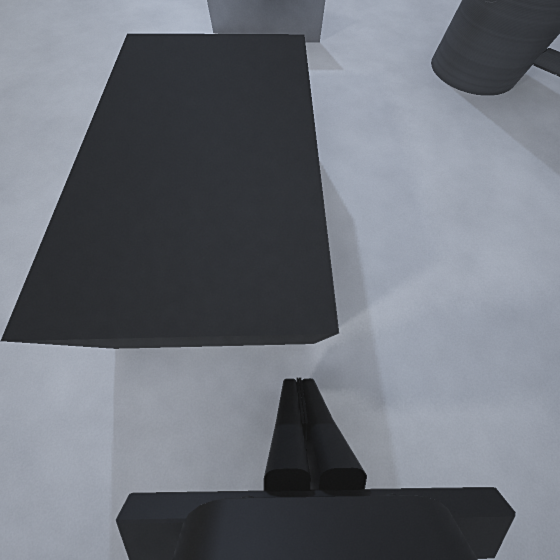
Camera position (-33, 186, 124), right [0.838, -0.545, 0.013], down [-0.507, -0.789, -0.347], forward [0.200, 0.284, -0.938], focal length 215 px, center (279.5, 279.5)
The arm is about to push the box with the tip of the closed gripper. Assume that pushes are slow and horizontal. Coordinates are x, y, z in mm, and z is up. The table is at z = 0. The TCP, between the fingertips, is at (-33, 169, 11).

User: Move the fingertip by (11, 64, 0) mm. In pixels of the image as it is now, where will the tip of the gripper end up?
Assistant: (249, 273)

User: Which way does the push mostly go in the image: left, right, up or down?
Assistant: up

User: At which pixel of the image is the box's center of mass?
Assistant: (216, 181)

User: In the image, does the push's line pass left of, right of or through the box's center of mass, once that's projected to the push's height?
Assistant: Through it

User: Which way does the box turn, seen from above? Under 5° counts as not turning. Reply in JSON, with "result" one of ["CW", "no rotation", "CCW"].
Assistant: {"result": "no rotation"}

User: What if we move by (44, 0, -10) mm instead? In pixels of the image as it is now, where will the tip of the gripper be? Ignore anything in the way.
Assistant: (361, 341)
